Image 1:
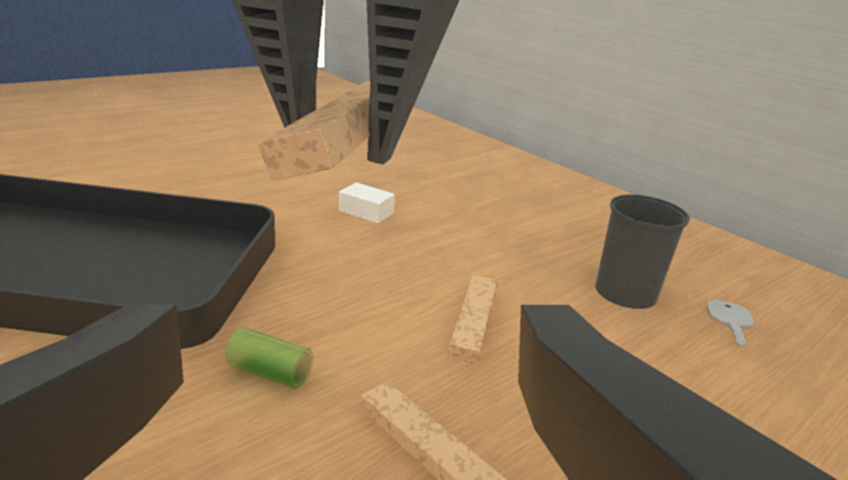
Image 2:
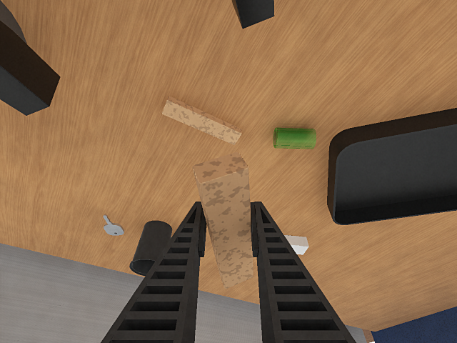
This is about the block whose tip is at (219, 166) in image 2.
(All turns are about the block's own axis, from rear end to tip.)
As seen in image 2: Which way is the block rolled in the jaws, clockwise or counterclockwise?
Counterclockwise
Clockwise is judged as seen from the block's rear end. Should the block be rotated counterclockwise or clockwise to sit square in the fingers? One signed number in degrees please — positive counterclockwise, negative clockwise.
20.8
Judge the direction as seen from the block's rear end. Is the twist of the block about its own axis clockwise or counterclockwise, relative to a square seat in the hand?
Clockwise
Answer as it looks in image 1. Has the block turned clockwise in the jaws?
No
